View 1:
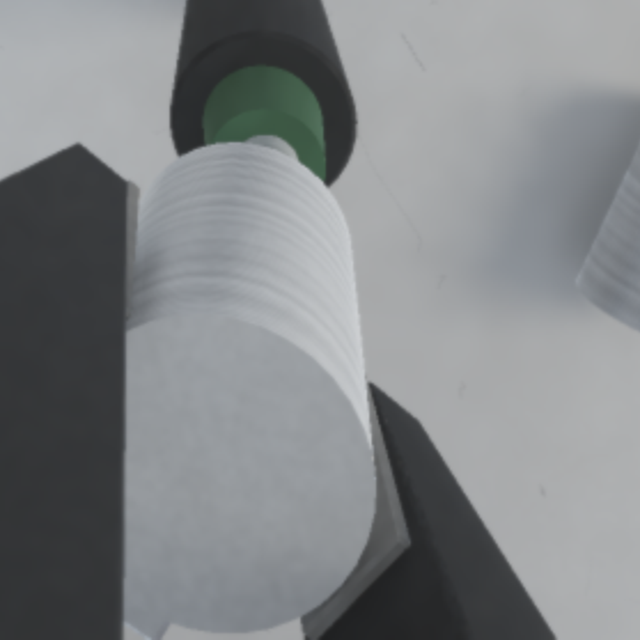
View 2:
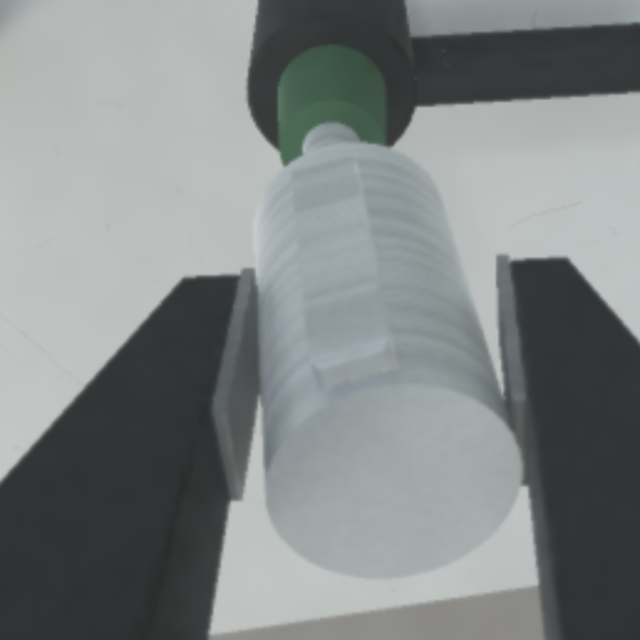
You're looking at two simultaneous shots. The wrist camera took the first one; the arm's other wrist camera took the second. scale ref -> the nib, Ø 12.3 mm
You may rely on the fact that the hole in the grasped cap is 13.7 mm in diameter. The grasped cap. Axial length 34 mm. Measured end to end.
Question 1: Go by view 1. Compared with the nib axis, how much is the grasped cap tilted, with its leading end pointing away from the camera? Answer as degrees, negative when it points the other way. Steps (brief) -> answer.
Leading end at [239, 249]
30 mm back along its center line: [215, 434]
If it were straight, that would be at [243, 462]
The difference has a component of 26.8 px toward the camera
At about 16.87 px/mm, that's 26.8 / 16.87 = 1.6 mm
Its tail end leans asin(1.6 / 30) = 3° that way, so its leading end points away from the camera
So: 3

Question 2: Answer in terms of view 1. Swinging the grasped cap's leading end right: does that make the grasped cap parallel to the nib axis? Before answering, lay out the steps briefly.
Leading end at [239, 249]
30 mm back along its center line: [215, 434]
If it were straight, that would be at [243, 462]
The difference has a component of 27.0 px left
At about 17.67 px/mm, that's 27.0 / 17.67 = 1.5 mm
Its tail end leans asin(1.5 / 30) = 3° that way, so its leading end points right
So: no

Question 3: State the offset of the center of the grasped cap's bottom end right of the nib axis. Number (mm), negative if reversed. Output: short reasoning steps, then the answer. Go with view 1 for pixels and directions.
Leading end at [239, 249], nib at [268, 200]
Gap along the axis ≈ 10.4 mm
Pushed straight on, it lands at [239, 201]
Its miss has a component of 29.7 px left
Scale that way ≈ 11.56 px/mm
Offset = 29.7 / 11.56 = 2.6 mm
So: -2.6
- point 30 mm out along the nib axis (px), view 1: [282, 371]
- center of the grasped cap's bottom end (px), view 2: [351, 227]
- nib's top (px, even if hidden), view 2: [332, 189]
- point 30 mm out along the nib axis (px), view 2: [332, 377]
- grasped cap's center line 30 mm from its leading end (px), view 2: [388, 444]
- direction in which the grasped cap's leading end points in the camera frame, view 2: [-0.15, -0.54, 0.83]
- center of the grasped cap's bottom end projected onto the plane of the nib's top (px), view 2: [349, 172]

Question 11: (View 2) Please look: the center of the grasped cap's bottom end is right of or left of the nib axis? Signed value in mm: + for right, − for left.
1.7

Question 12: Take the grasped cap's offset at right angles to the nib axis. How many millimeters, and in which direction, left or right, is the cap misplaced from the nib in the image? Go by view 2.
1.7 mm, right
